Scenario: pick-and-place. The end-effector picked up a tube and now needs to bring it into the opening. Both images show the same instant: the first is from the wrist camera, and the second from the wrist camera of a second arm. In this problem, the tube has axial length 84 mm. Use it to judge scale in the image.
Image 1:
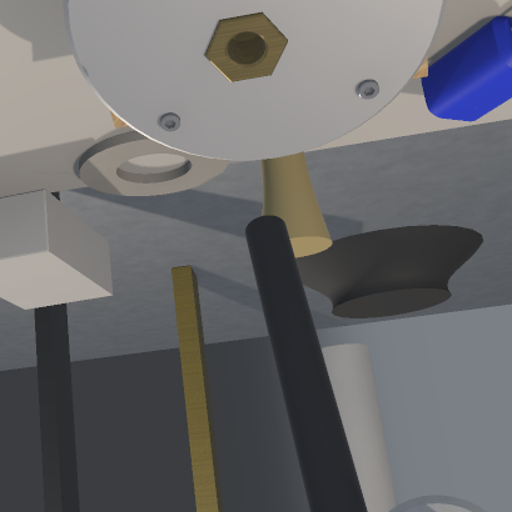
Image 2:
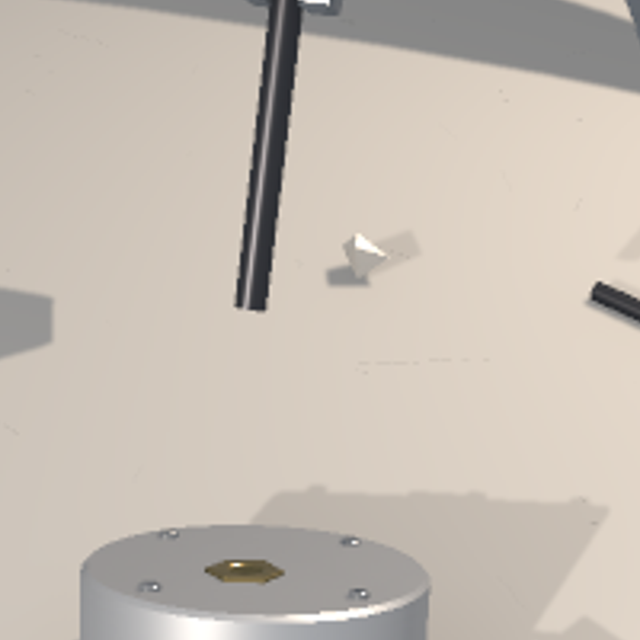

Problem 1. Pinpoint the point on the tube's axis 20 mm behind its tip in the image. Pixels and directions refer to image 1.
[289, 321]
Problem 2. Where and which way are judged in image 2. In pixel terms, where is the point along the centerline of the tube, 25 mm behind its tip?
[264, 190]
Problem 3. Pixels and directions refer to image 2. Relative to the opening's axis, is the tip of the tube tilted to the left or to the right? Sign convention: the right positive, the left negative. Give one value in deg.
-5
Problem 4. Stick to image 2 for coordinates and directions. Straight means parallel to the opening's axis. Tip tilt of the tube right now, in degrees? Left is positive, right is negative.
+5°
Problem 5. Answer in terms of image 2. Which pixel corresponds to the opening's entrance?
[245, 568]
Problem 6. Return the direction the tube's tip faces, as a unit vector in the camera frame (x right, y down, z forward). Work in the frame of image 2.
[-0.14, 0.95, 0.26]
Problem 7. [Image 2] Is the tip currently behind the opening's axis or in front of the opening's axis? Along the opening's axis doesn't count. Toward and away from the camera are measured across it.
Behind
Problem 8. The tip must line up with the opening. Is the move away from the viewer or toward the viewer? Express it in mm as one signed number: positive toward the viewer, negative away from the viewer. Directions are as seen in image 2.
1.5
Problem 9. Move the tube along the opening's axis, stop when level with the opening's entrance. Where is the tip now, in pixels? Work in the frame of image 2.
[242, 566]
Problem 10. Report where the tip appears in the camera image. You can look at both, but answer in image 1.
[265, 230]
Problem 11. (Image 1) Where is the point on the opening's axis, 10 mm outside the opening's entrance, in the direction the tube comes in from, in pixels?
[249, 76]
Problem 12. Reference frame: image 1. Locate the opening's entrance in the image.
[246, 49]
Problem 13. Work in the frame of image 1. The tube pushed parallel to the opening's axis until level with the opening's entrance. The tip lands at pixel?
[242, 44]
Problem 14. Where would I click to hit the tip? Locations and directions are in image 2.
[250, 308]
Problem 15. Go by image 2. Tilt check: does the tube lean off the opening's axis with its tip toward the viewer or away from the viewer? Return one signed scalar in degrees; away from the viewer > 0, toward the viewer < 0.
1
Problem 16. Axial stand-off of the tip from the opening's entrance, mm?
57.7 mm
